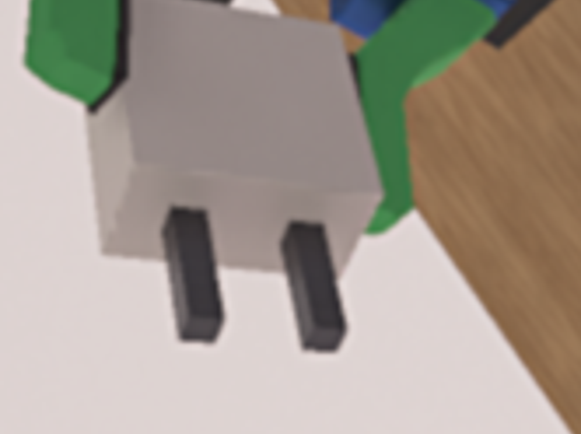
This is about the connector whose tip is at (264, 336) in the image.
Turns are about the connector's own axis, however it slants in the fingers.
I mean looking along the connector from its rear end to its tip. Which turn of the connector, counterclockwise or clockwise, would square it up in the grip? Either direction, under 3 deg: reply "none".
counterclockwise

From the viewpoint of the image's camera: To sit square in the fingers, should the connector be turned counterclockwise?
no

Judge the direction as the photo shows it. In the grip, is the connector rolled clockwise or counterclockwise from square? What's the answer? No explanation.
counterclockwise

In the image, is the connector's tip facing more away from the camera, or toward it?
toward

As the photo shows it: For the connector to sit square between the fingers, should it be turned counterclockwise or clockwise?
clockwise
